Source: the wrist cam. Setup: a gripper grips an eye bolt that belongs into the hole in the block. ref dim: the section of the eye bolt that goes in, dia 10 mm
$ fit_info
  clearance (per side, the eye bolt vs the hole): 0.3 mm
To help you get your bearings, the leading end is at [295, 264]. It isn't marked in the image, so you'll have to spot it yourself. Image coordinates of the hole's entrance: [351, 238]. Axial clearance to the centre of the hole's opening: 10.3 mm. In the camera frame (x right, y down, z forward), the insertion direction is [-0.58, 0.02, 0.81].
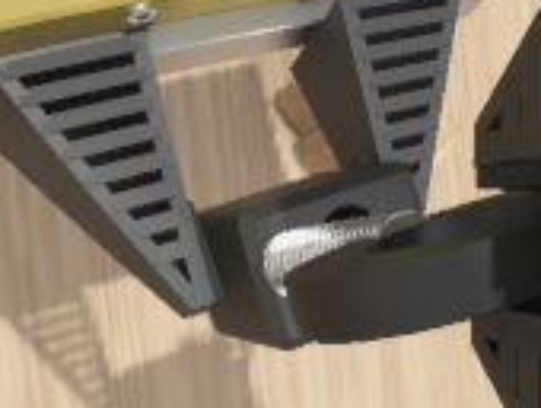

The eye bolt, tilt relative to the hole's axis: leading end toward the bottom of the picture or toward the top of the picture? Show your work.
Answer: Leading end at [295, 264]
50 mm back along its center line: [498, 246]
If it were straight, that would be at [498, 272]
The difference has a component of 26.2 px toward the top of the picture
At about 10.43 px/mm, that's 26.2 / 10.43 = 2.5 mm
Its tail end leans asin(2.5 / 50) = 3° that way, so its leading end points toward the bottom of the picture
=> down
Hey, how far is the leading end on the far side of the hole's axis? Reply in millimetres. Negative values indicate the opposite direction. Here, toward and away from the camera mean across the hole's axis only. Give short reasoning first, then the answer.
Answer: Leading end at [295, 264], hole at [351, 238]
Gap along the axis ≈ 10.3 mm
Pushed straight in, it lands at [269, 263]
Its miss has a component of 82.0 px to the near side
Scale that way ≈ 5.97 px/mm
Offset = 82.0 / 5.97 = 13.7 mm
=> -13.7
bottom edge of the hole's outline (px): [350, 272]
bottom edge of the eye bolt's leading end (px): [295, 298]
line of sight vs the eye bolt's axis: 23°
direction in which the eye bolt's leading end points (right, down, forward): [-0.58, 0.07, 0.81]
